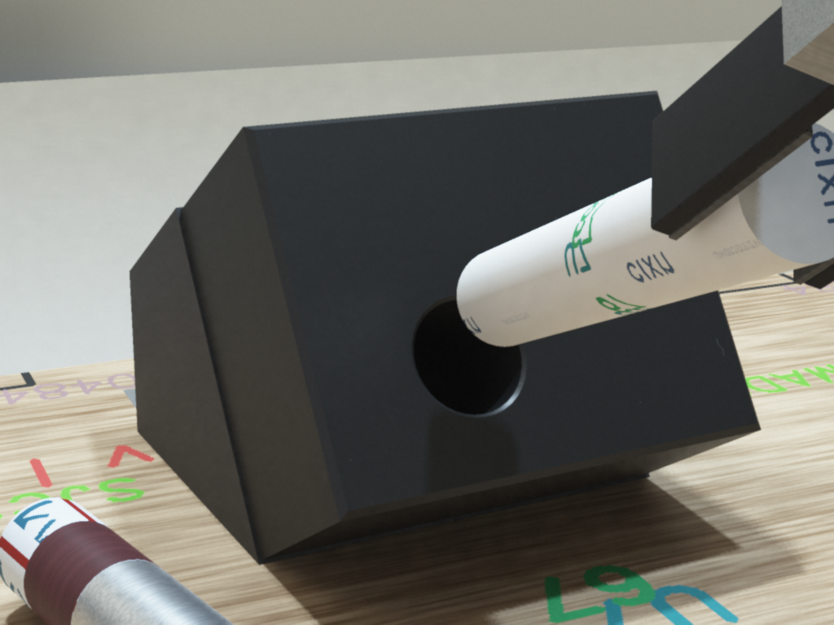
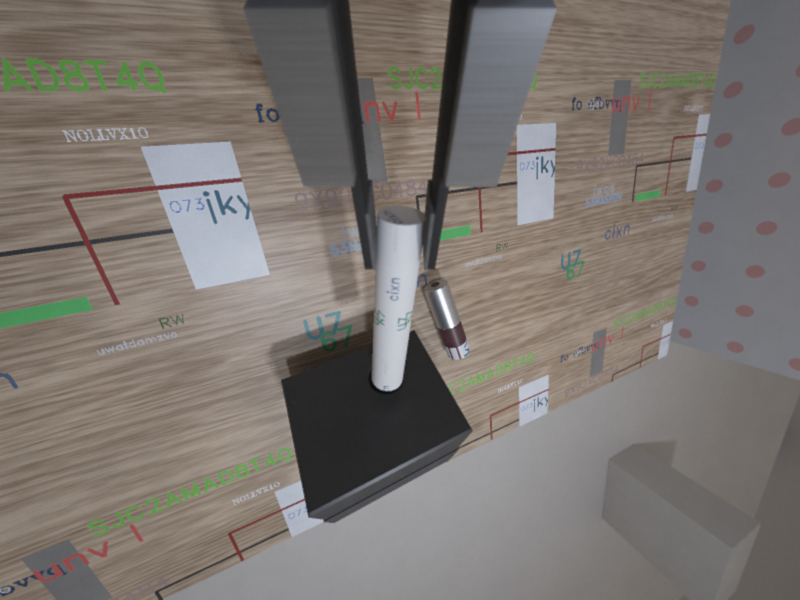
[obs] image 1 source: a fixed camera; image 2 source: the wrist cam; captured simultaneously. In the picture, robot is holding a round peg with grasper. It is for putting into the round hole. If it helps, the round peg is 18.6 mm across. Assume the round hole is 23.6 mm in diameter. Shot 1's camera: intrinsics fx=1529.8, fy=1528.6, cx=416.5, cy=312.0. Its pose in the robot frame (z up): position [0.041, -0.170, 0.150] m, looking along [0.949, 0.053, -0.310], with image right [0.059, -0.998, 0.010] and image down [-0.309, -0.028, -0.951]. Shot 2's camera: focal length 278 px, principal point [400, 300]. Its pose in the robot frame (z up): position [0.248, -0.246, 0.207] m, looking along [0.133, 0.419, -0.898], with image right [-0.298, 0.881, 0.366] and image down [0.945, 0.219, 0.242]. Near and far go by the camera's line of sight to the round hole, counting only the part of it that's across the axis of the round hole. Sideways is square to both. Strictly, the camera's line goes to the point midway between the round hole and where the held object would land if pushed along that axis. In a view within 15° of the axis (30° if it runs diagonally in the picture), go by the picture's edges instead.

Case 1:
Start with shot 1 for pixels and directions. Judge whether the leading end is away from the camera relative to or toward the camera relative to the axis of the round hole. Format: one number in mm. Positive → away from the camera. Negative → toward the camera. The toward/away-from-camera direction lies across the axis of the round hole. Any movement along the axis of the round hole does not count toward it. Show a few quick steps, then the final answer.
Shot 1: leading end at [502, 297], round hole at [470, 355]
Shot 2: leading end at [387, 377], round hole at [386, 376]
Let g be the gap along the axis, d the offset away from shot 1's camera, and s the offset downward in shot 1
s ≈ -5.9 mm
In shot 1 it looks 11.1 mm out along the axis: 0.5 g + 0.86 d + 0.02 s = 11.1
In shot 2 it looks -0.8 mm out along the axis: 0.41 g - 0.62 d + 0.67 s = -0.8
Solving: g = 14.6 mm, d = 4.6 mm
Answer: 4.6
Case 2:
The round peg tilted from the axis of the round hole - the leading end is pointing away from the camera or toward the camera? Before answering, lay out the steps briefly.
If it were straight, the round peg would be seen about 32° from end-on
It's seen about 23° from end-on
Its back end leans 32 - 23 = 9° toward the camera, so its leading end points away from the camera
Answer: away
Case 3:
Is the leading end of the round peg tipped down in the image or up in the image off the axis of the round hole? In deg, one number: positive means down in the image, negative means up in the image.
-6
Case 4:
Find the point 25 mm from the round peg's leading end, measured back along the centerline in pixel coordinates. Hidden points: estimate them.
[555, 279]
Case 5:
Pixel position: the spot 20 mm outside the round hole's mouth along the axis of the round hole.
[516, 326]
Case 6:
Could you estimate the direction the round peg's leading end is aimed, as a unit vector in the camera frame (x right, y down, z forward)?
[-0.31, 0.12, 0.94]
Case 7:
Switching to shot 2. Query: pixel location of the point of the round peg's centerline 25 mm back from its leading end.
[389, 350]
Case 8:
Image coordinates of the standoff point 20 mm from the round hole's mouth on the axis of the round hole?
[385, 362]
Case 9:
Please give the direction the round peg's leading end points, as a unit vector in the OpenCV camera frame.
[-0.08, 0.77, 0.63]
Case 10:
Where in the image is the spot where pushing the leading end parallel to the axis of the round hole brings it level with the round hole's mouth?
[387, 386]
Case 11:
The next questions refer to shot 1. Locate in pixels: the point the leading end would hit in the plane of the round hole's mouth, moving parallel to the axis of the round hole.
[470, 319]
